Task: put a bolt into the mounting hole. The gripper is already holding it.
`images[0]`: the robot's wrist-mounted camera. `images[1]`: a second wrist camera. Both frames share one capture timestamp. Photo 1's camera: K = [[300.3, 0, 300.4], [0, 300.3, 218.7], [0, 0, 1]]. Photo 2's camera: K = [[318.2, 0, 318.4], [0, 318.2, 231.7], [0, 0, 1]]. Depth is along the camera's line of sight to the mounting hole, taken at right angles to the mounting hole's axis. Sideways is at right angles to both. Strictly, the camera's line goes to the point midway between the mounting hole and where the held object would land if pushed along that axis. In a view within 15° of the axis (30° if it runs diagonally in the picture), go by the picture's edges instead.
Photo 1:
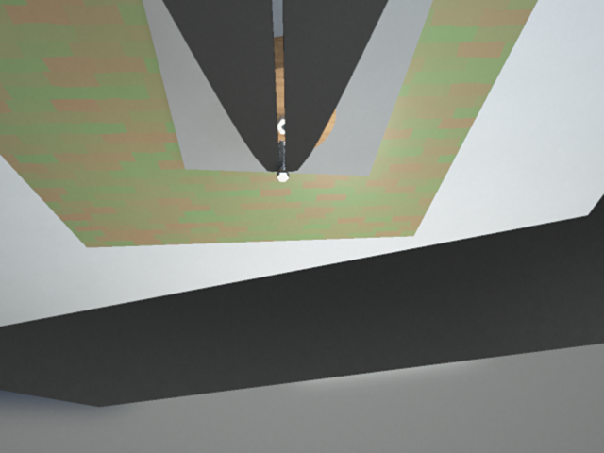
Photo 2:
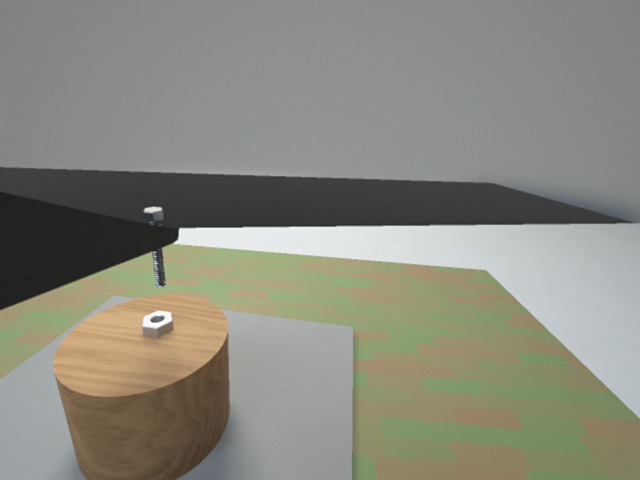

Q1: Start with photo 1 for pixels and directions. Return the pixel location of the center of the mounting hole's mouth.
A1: [286, 127]
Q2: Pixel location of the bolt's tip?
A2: [281, 142]
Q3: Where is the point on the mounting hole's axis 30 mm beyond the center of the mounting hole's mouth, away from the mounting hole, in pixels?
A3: [287, 156]
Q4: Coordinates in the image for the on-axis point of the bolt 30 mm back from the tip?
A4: [282, 175]
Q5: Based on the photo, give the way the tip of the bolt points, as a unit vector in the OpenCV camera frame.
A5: [-0.06, -0.77, 0.64]
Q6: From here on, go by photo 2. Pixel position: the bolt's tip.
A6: [160, 285]
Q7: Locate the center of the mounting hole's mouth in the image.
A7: [157, 318]
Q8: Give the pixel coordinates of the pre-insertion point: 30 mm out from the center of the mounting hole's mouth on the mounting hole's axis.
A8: [150, 254]
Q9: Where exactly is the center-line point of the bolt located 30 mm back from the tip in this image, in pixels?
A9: [153, 214]
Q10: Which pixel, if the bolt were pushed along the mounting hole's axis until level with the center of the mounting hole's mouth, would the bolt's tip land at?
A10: [164, 319]
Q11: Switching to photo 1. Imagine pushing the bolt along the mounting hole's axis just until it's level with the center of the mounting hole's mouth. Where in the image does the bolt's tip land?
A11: [281, 126]
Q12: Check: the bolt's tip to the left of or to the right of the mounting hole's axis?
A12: Left
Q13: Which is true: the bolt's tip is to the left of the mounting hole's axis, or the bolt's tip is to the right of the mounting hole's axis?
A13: Left
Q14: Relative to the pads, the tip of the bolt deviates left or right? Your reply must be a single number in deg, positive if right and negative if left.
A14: 0.0
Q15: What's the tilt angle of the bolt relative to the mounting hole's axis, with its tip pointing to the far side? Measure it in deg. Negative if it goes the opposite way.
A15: 0.0
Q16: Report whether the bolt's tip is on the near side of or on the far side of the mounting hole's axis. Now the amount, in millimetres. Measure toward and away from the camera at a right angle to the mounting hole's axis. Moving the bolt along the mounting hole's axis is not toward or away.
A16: Near side, 0.3 mm
